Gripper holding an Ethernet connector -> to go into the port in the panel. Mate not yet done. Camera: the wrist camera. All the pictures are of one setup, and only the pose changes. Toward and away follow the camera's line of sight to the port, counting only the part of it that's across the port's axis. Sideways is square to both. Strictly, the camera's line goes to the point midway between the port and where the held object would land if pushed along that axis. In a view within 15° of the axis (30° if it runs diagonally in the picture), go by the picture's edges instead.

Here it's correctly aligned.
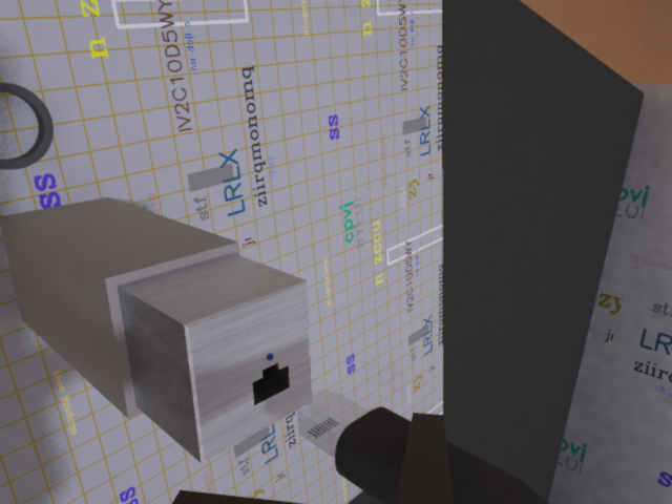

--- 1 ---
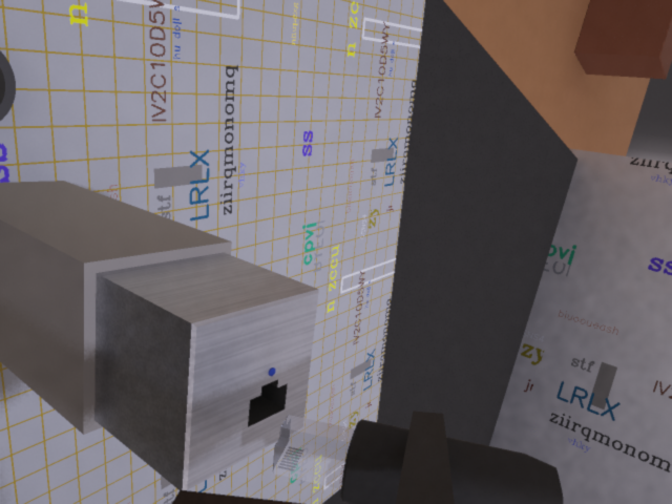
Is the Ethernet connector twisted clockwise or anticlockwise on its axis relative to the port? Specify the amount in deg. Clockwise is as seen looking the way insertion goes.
1.9° anticlockwise

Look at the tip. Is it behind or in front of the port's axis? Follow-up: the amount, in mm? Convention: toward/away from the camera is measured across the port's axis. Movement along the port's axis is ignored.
2 mm in front

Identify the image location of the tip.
(282, 443)

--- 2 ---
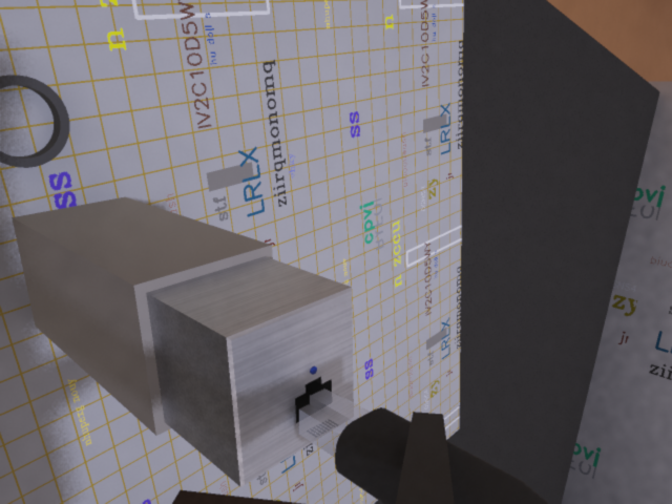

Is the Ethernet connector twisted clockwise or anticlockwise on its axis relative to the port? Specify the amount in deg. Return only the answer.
4.0° clockwise

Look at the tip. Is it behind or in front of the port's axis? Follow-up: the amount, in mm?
1 mm behind

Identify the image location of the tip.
(316, 412)

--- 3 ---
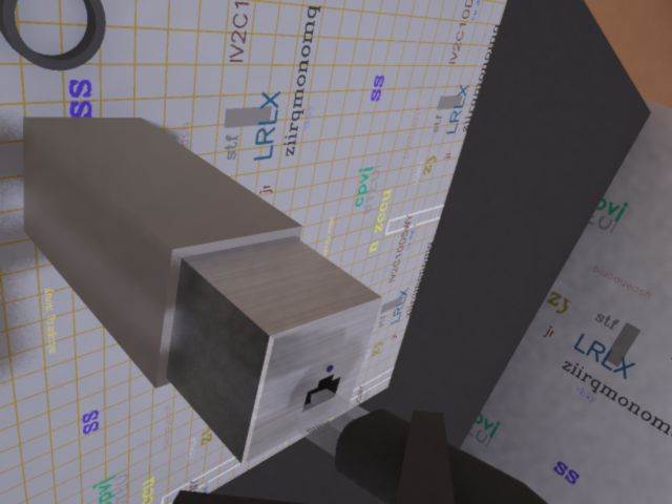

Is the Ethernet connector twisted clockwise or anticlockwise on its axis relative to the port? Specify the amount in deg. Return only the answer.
3.5° clockwise

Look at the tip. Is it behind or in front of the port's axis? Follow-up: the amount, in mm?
4 mm in front

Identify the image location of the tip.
(316, 412)

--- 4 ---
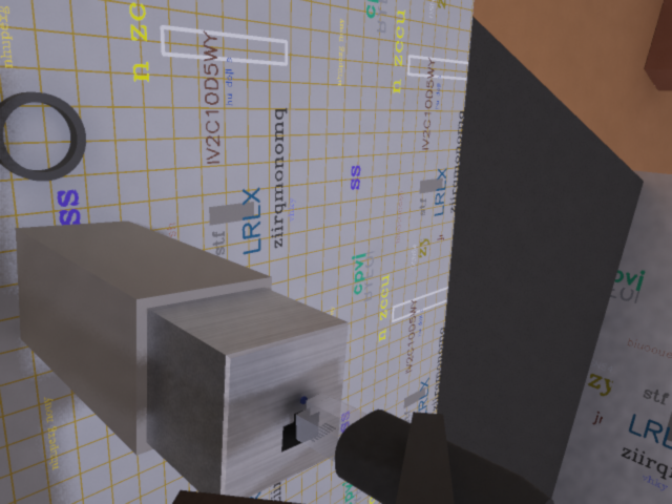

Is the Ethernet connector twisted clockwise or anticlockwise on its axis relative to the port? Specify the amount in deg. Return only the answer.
5.6° anticlockwise

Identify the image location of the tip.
(313, 416)

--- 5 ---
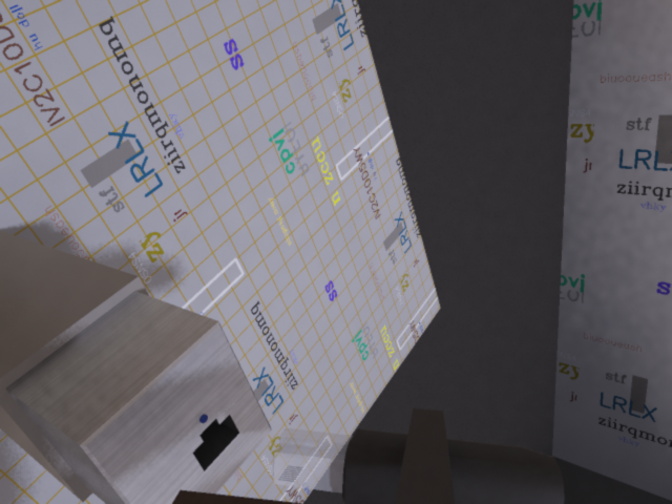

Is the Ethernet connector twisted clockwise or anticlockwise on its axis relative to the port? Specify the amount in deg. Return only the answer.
36.4° clockwise

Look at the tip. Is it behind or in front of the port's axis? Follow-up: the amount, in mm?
0 mm

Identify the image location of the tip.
(281, 457)

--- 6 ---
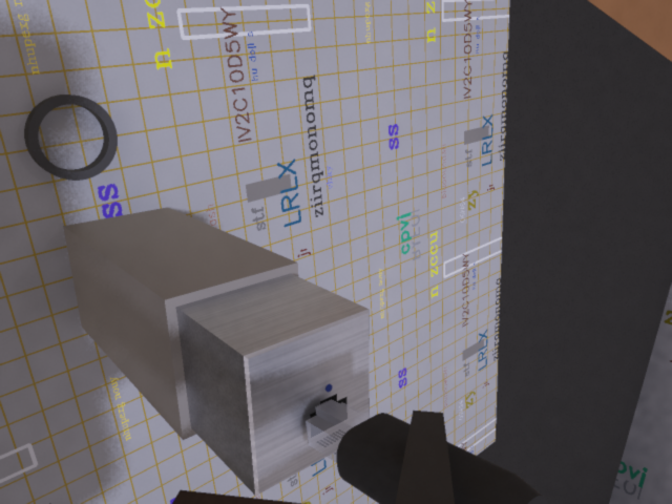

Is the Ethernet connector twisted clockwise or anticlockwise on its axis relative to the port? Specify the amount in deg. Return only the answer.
0.1° anticlockwise

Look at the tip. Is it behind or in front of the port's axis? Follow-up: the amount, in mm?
2 mm in front

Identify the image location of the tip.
(325, 423)

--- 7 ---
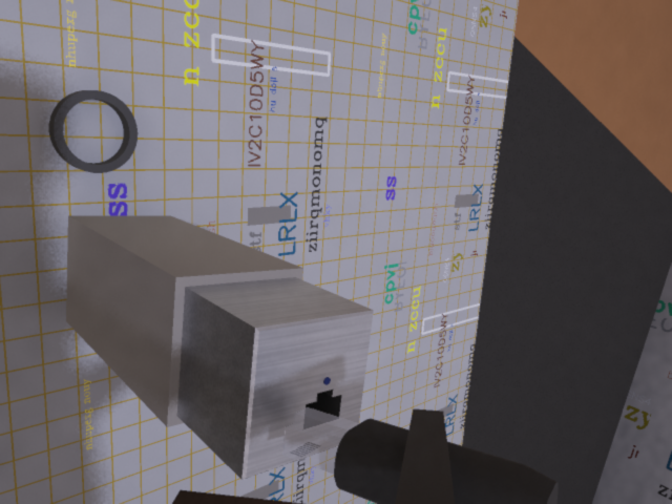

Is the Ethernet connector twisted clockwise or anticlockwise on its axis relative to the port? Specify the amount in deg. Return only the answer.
3.1° clockwise

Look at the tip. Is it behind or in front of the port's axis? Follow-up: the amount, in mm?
10 mm in front

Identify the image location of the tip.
(298, 432)
